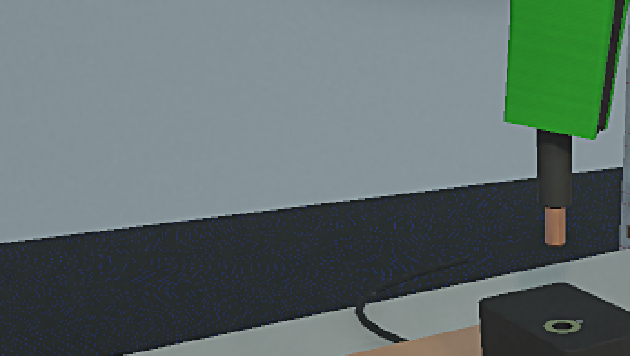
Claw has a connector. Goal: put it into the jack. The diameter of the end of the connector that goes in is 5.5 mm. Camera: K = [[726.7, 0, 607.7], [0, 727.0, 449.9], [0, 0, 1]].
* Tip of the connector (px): [555, 245]
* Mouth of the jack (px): [562, 326]
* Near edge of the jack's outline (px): [562, 330]
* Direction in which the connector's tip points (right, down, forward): [-0.03, 0.86, 0.52]
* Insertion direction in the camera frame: [-0.03, 0.86, 0.51]
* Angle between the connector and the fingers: 7.6°
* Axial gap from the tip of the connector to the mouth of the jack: 20.5 mm
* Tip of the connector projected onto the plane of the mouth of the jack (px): [555, 317]

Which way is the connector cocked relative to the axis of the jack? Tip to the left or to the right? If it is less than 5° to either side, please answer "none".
none

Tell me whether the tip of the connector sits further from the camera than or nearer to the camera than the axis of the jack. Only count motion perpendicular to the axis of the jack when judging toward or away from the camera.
Further

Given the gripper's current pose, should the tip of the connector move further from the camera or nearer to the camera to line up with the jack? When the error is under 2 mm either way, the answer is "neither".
Nearer

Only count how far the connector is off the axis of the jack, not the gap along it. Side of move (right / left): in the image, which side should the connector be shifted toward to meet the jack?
Right
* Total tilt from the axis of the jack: 0.2°
